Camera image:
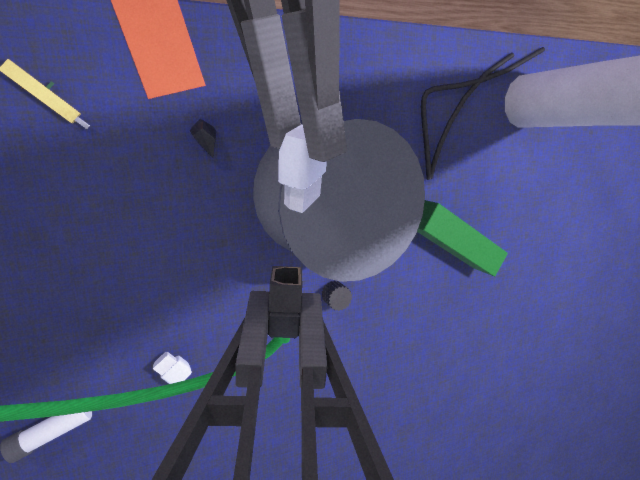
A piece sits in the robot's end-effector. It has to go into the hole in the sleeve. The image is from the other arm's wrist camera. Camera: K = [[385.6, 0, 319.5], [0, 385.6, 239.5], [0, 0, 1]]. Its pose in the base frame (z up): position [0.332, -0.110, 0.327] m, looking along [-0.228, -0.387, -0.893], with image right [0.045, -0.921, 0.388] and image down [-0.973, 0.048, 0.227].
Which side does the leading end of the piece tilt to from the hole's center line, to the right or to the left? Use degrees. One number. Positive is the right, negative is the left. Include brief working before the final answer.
Leading end at [301, 201]
20 mm back along its center line: [304, 152]
If it were straight, that would be at [304, 149]
The difference has a component of 0.1 px to the left
At about 2.71 px/mm, that's 0.1 / 2.71 = 0.0 mm
Its rear end leans asin(0.0 / 20) = 0° that way
=> 0
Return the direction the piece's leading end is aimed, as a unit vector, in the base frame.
[-0.93, -0.10, -0.35]
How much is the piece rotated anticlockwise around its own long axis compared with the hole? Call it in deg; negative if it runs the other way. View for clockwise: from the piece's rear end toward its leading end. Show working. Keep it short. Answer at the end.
Across its leading end, its midline runs from [290, 198] to [311, 204]
Matched to the hole, that would run from [289, 200] to [312, 202]
So it's rolled about 26° clockwise
=> -26
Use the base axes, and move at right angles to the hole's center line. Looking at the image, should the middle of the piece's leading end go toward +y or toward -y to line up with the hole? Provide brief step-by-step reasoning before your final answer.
Move to the right ≈ -4.1 mm, along [-0.03, -0.94, 0.34]
Move further from the camera ≈ -3.2 mm, along [0.07, -0.34, -0.94]
y: -4.1 × -0.94 + -3.2 × -0.34 = 4.9 mm
=> +y
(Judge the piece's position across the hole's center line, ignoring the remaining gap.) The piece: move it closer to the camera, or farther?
Closer
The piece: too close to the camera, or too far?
Too far
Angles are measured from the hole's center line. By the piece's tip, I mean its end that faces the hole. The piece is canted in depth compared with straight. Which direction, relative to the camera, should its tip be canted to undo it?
Toward the camera
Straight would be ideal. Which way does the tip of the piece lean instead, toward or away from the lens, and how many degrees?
Away from the lens, 17°
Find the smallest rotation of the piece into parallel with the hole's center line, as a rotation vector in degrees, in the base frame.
[0, 16, -6]
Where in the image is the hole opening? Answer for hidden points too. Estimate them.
[286, 275]
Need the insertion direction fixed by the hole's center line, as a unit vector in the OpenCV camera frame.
[-0.07, 0.95, 0.29]
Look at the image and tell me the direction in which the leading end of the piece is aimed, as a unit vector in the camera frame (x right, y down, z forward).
[-0.08, 0.82, 0.56]
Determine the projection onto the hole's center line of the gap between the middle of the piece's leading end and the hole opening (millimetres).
30.1 mm
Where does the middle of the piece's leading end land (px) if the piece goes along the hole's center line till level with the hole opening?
[296, 272]
